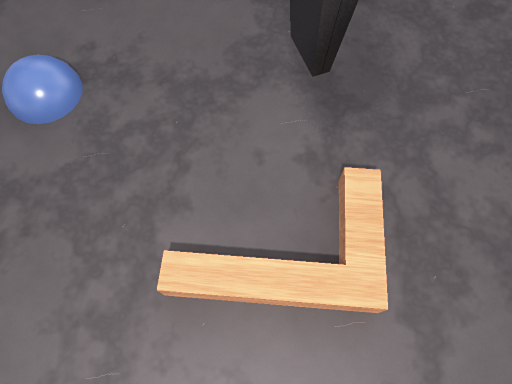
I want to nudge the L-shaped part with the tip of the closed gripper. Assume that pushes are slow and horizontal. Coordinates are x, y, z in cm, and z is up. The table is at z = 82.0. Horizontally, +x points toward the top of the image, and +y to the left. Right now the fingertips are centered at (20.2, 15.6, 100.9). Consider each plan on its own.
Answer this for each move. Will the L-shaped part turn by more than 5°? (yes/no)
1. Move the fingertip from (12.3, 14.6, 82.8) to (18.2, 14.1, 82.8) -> no
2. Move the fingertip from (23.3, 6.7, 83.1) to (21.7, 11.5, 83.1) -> yes
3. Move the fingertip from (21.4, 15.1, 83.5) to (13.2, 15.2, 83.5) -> yes
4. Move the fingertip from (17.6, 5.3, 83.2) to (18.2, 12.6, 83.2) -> no
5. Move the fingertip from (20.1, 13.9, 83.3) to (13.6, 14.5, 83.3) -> no
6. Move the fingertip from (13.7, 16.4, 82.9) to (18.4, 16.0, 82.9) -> yes
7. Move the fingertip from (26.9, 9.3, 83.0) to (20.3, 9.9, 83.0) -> yes
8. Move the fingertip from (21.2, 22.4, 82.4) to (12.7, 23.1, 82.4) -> yes
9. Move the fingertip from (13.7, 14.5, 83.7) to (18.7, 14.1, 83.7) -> no
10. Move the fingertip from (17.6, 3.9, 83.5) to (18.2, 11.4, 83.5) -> no
